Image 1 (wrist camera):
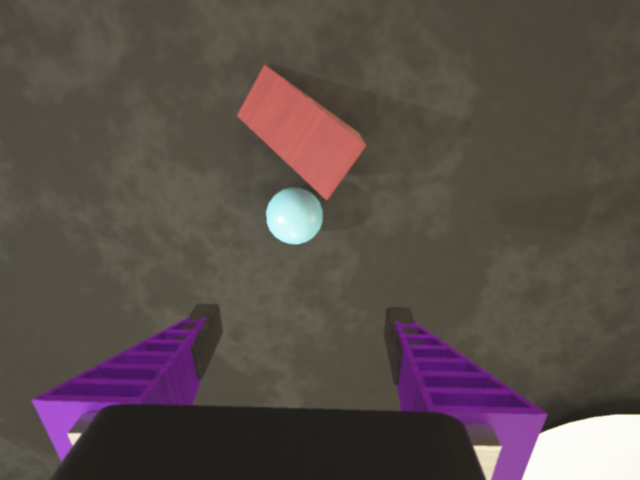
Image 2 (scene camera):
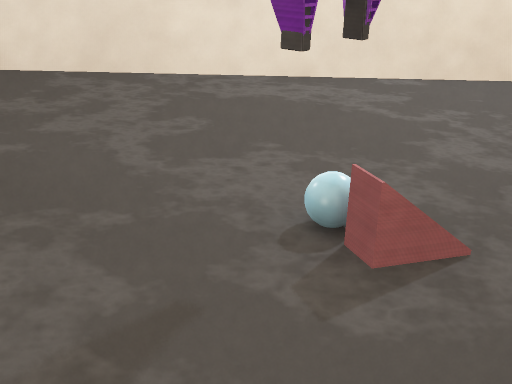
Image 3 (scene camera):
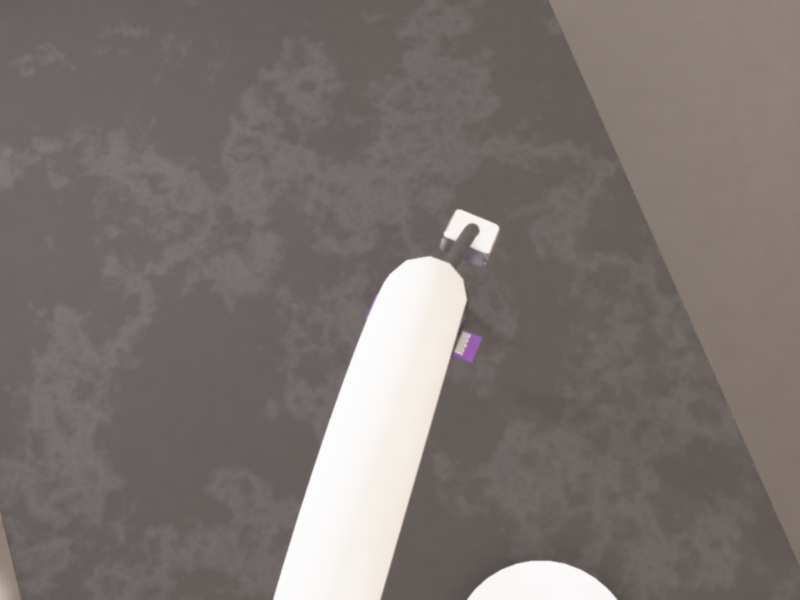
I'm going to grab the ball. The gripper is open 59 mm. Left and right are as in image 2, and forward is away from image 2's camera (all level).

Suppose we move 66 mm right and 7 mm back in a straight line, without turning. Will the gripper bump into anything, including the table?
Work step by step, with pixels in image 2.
Path of the gripper's tip: [327, 43] to [450, 51]
Height above the table: 111 mm to 111 mm
Nothing is in the way.
Answer: No
